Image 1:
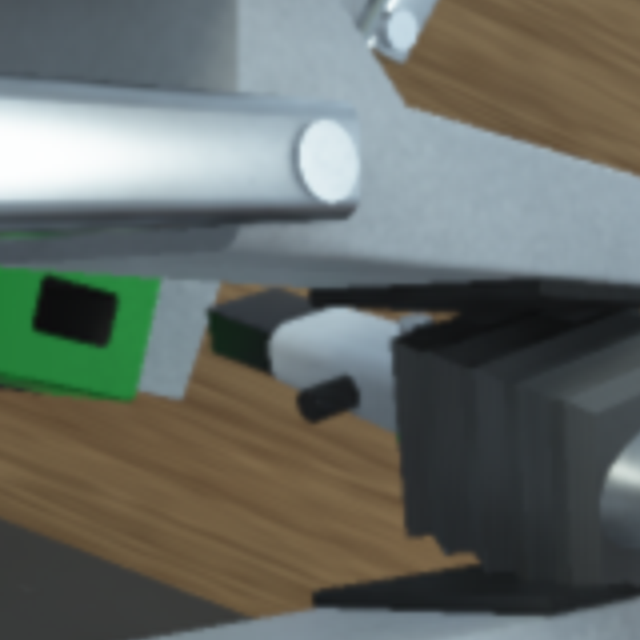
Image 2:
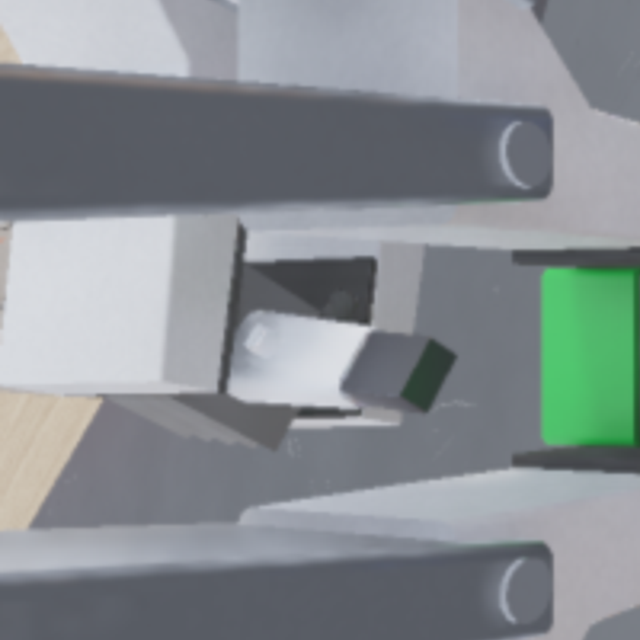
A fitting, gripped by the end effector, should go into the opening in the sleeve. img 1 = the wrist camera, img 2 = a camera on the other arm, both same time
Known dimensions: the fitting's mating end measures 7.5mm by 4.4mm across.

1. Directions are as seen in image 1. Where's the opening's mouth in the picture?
(76, 312)
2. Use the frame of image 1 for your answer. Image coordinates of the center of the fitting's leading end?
(243, 319)
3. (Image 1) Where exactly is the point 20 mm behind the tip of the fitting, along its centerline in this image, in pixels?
(393, 373)
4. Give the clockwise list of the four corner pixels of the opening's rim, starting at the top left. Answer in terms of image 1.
(42, 272), (120, 294), (108, 350), (29, 331)
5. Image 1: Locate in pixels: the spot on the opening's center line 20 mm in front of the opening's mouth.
(232, 324)
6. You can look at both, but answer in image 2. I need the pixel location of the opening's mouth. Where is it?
(583, 354)
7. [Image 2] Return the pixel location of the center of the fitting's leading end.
(429, 375)
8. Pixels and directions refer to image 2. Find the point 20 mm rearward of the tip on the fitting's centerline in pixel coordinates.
(311, 362)
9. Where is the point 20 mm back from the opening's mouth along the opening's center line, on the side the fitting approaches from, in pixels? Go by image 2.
(424, 353)
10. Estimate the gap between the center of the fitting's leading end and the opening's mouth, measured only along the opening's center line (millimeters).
19
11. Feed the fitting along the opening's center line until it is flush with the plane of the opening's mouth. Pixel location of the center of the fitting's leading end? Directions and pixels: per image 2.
(578, 377)
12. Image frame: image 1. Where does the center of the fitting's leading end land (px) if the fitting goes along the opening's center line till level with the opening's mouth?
(99, 308)
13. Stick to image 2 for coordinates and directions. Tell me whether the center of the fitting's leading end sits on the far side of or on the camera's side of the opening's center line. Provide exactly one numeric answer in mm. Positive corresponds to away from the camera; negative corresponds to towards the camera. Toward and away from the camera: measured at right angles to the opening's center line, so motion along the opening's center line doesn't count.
-1
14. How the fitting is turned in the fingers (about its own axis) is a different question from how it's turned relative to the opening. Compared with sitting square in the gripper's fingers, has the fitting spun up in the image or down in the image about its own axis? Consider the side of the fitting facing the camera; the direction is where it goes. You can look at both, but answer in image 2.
up
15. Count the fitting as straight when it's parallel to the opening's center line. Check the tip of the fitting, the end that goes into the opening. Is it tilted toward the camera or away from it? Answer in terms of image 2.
Toward the camera
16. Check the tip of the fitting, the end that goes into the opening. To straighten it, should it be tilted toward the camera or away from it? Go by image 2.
Away from it
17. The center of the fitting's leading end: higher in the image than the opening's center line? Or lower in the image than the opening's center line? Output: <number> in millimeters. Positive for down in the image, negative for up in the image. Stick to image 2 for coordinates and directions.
2
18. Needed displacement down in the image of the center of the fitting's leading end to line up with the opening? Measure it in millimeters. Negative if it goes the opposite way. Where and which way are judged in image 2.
-2
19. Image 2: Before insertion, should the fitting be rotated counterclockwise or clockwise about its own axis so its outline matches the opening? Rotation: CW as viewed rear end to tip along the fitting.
clockwise
